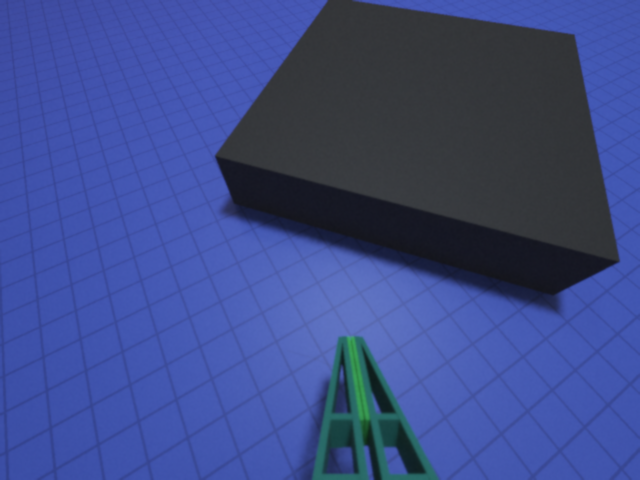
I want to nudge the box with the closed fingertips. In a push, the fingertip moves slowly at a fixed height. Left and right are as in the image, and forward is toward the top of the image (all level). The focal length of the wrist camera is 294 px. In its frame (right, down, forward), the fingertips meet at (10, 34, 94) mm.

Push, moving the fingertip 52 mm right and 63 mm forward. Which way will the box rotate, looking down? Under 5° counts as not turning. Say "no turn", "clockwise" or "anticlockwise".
anticlockwise

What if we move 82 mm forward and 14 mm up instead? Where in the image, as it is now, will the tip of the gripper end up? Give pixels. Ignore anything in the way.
(343, 136)
